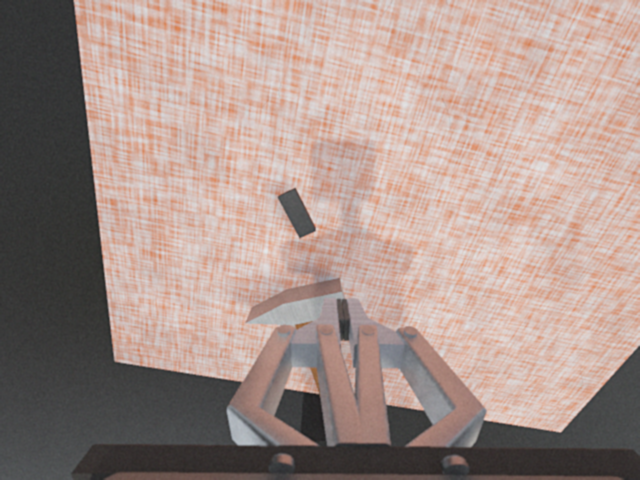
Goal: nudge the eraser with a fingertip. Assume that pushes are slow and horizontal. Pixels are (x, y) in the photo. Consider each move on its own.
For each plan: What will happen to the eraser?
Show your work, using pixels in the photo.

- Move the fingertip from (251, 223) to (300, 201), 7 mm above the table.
Center of mass: (297, 213)
Looking along the push, its line passes 11 mm left of the center of mass.
Pushing on the left turns it clockwise.
Answer: It slides, and turns clockwise by about 50° (seen from above).

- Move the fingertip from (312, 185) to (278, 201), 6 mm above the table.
Center of mass: (297, 213)
Looking along the push, its line passes 21 mm right of the center of mass.
Pushing on the right turns it counterclockwise.
Answer: It slides, and turns counterclockwise by about 50° (seen from above).

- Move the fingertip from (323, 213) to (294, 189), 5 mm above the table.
Center of mass: (297, 213)
Looking along the push, its line passes 18 mm right of the center of mass.
Pushing on the right turns it counterclockwise.
Answer: It slides, and turns counterclockwise by about 15° (seen from above).

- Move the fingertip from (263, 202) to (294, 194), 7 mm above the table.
Center of mass: (297, 213)
Looking along the push, its line passes 21 mm left of the center of mass.
Pushing on the left turns it clockwise.
Answer: It slides, and turns clockwise by about 40° (seen from above).

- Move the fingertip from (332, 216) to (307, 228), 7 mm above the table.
Center of mass: (297, 213)
Looking along the push, its line passes 20 mm left of the center of mass.
Pushing on the left turns it clockwise.
Answer: It slides, and turns clockwise by about 25° (seen from above).

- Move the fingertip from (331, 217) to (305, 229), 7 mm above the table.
Center of mass: (297, 213)
Looking along the push, its line passes 20 mm left of the center of mass.
Pushing on the left turns it clockwise.
Answer: It slides, and turns clockwise by about 30° (seen from above).

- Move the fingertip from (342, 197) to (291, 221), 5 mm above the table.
Center of mass: (297, 213)
Looking along the push, its line passes 5 mm left of the center of mass.
Pushing on the left turns it clockwise.
Answer: It slides, and turns clockwise by about 30° (seen from above).

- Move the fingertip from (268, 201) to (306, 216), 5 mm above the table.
Center of mass: (297, 213)
The line of the push goes through the center of mass.
The fingertip meets that side 47° from head-on, so it slides along it, and the force ends up left of the center of mass.
That turns it clockwise.
Answer: It slides, and turns clockwise by about 25° (seen from above).
